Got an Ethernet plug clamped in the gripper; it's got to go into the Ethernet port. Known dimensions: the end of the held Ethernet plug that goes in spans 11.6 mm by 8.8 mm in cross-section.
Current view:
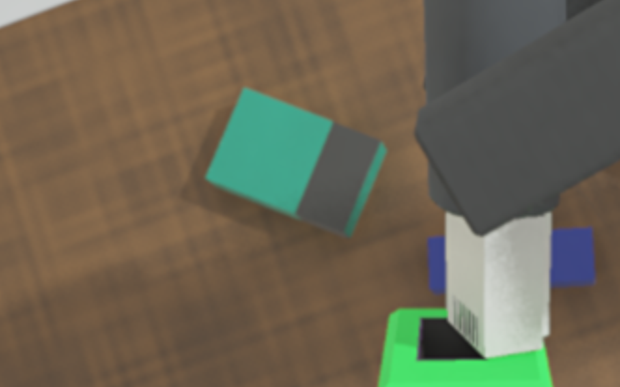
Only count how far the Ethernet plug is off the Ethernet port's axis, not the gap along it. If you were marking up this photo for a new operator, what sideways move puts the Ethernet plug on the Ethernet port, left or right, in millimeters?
Left, 5 mm
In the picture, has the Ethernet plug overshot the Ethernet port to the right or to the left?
It has overshot to the right.
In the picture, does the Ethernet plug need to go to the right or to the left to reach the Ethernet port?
It needs to go to the left.
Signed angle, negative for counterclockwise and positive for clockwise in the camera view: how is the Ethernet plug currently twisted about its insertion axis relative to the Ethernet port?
-20.1°
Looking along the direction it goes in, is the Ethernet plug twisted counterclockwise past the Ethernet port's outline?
Yes.
